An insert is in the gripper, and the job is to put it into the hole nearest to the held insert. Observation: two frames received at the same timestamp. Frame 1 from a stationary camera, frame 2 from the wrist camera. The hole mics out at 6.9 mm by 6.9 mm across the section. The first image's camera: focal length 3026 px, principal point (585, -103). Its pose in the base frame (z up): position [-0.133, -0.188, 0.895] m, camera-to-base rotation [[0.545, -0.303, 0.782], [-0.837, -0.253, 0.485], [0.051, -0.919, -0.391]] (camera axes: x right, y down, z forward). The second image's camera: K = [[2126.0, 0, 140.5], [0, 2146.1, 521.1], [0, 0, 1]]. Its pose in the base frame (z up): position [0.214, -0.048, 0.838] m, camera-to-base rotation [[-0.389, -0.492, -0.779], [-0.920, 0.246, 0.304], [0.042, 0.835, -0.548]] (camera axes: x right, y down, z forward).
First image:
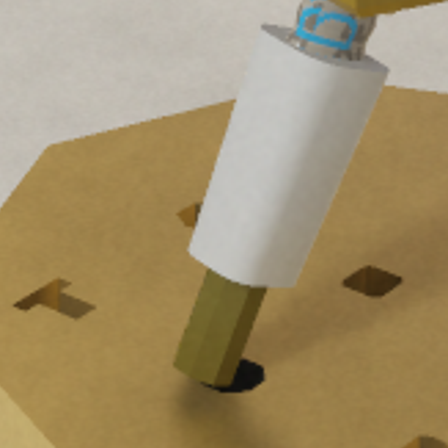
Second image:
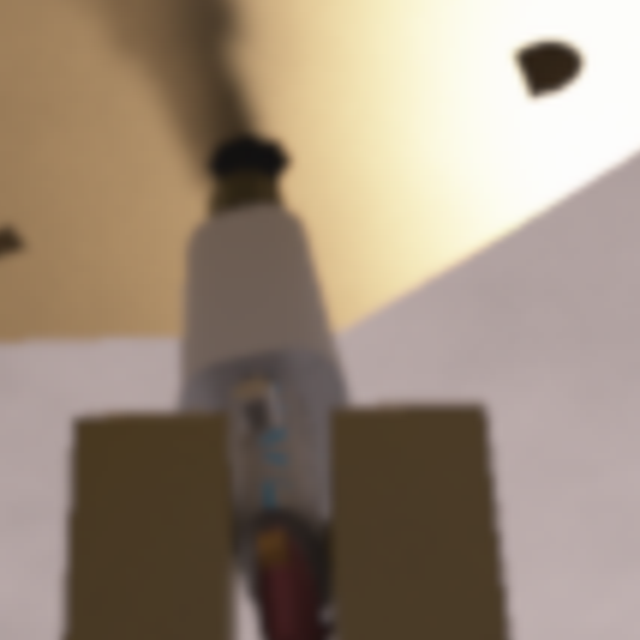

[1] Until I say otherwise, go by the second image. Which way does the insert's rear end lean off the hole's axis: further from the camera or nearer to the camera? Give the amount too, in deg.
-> 24° nearer
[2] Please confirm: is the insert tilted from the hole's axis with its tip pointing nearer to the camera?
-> No
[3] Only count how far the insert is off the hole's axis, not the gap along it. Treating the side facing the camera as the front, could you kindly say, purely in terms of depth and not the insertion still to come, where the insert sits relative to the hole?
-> Behind it
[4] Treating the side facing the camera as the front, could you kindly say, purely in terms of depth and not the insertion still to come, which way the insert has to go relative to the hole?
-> Toward the front
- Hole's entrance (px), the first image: (233, 375)
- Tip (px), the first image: (201, 372)
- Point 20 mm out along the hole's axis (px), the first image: (234, 212)
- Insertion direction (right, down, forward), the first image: [-0.05, 0.92, 0.39]
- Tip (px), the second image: (246, 206)
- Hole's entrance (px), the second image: (248, 163)
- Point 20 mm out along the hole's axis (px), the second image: (267, 356)
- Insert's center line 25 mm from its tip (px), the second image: (261, 349)
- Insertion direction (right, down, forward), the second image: [-0.04, -0.84, 0.55]
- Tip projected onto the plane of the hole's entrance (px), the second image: (245, 194)
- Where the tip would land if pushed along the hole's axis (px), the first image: (201, 383)
